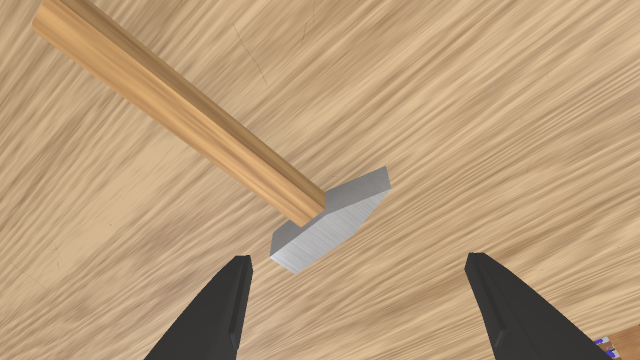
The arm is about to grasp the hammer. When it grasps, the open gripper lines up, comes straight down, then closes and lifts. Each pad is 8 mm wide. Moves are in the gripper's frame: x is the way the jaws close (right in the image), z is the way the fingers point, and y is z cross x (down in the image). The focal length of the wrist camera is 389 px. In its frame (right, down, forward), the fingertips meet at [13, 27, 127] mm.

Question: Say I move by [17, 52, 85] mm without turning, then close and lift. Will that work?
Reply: No.

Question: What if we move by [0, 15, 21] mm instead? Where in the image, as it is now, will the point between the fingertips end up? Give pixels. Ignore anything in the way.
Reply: [353, 246]

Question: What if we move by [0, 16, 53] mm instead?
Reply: [348, 198]

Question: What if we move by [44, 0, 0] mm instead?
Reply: [493, 260]

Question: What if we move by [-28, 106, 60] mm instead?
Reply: [299, 308]
